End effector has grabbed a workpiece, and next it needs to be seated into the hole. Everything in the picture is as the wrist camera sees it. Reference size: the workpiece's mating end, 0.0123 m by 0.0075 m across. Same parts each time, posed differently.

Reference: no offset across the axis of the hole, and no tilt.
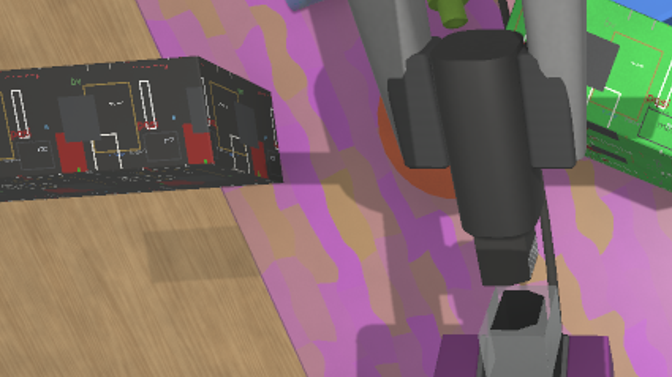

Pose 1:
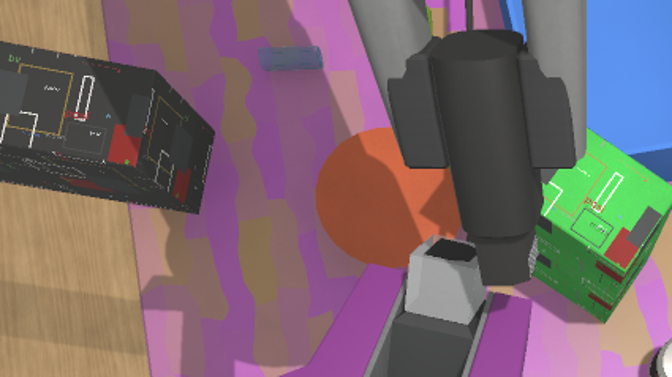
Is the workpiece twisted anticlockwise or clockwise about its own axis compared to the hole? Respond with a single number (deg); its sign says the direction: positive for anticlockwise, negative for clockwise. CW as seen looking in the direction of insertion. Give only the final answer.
-1
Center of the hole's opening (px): (453, 250)
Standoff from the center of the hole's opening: 2.6 mm

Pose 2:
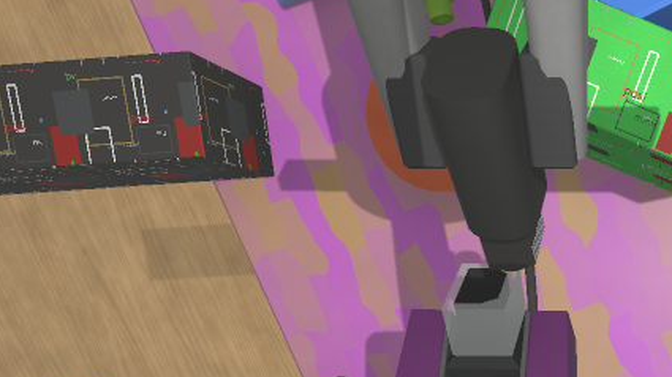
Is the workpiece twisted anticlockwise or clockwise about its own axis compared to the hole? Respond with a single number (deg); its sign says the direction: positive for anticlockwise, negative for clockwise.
-5
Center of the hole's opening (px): (482, 285)
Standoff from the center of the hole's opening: 9.8 mm

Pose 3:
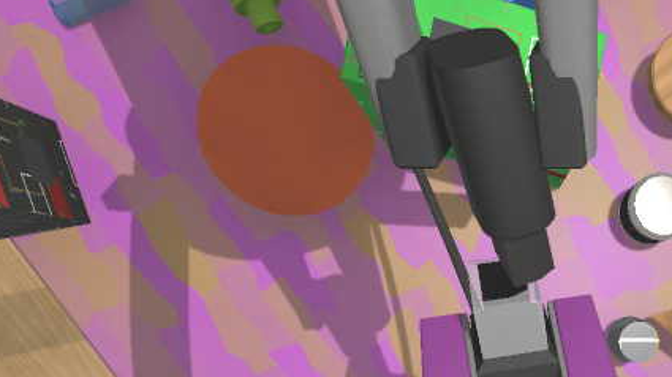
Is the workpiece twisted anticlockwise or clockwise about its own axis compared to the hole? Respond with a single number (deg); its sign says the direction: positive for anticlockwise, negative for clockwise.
9
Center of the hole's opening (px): (502, 279)
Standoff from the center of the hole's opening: 2.7 mm

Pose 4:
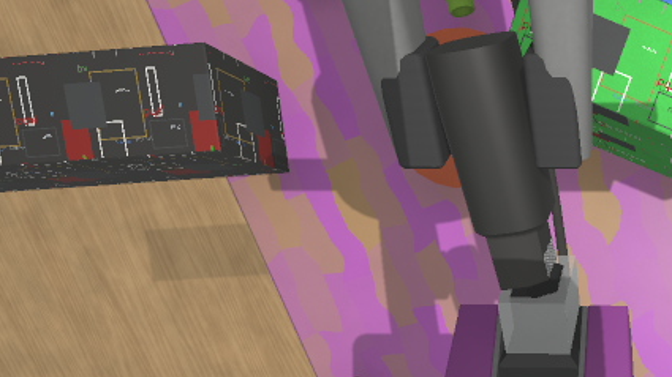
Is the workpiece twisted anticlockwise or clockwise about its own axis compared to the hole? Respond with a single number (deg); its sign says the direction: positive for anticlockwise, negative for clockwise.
0
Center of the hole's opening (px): (538, 278)
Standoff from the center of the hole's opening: 3.7 mm

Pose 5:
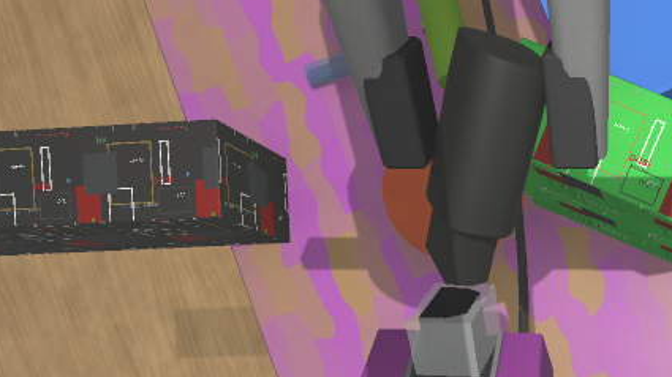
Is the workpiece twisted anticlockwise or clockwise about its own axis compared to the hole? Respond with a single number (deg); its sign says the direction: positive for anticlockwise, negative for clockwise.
32
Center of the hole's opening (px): (452, 302)
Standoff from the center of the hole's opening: 8.2 mm

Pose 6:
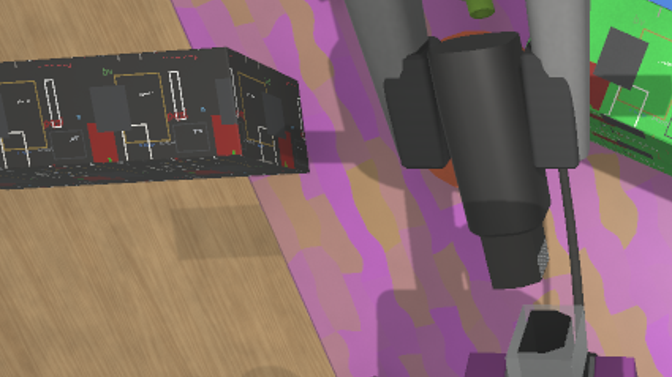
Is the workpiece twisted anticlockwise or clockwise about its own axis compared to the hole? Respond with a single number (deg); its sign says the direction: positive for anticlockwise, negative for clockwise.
2
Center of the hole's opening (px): (546, 330)
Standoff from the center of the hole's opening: 11.4 mm

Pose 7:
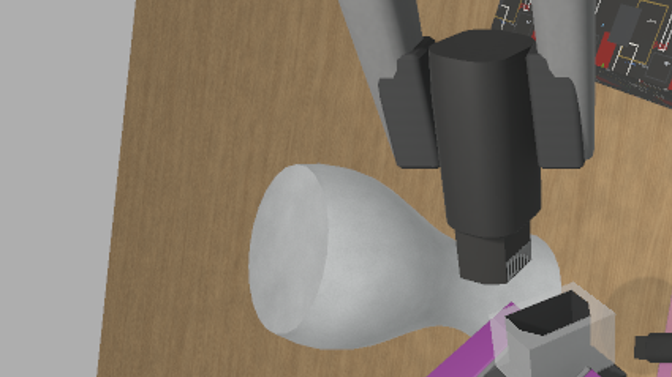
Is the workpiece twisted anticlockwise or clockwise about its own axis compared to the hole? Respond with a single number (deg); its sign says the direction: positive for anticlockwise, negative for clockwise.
30
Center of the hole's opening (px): (552, 313)
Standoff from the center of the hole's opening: 0.3 mm
